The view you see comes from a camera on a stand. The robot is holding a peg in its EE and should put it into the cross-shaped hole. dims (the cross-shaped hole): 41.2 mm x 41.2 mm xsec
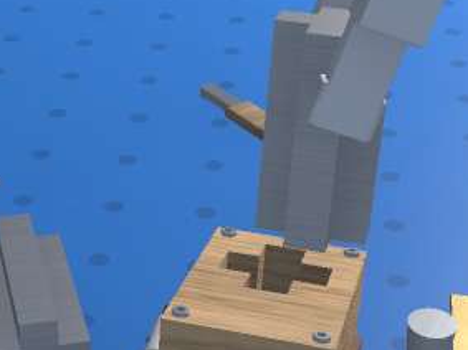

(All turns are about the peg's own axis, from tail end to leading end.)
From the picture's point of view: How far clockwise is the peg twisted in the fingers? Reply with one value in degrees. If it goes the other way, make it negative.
17
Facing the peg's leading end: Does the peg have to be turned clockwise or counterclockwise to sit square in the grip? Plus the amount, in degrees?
17° clockwise
